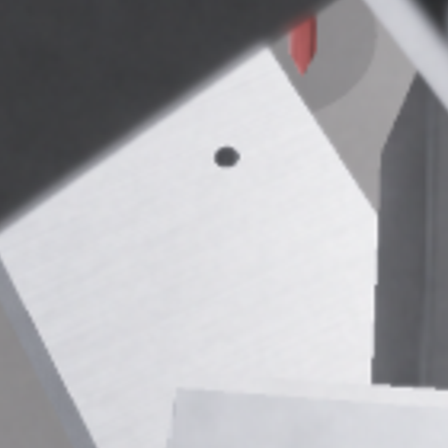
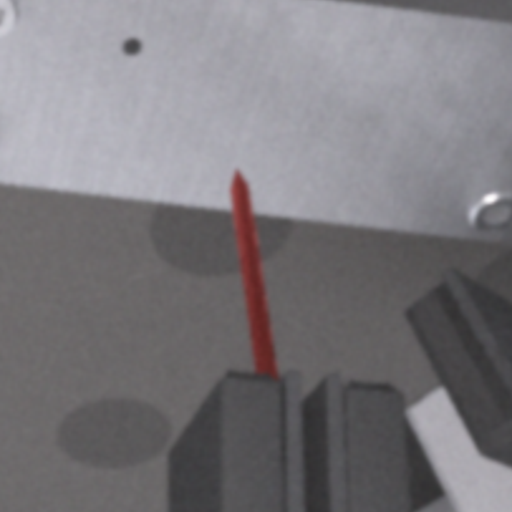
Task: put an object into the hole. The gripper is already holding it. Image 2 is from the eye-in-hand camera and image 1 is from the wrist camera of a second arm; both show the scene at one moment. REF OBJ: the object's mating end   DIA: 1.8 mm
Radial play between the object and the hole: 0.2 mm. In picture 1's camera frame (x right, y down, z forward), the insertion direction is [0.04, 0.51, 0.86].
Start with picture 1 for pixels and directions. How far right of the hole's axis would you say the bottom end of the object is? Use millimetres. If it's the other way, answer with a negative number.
5.8
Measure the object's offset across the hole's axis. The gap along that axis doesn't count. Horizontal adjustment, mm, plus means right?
-5.8 mm
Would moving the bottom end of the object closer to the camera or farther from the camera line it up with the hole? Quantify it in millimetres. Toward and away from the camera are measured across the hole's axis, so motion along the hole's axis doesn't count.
6.9 mm farther
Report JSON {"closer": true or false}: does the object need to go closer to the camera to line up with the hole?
{"closer": false}
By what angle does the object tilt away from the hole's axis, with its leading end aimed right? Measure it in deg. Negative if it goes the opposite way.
0
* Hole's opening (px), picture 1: (226, 157)
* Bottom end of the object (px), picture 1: (302, 73)
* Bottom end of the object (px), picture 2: (236, 169)
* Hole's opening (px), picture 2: (132, 47)
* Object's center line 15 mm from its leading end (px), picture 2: (253, 280)
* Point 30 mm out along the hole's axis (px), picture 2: (145, 237)
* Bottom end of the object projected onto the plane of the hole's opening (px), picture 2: (217, 40)
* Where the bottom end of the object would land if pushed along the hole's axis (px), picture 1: (299, 229)
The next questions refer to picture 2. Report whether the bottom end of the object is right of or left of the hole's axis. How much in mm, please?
8.9 mm right
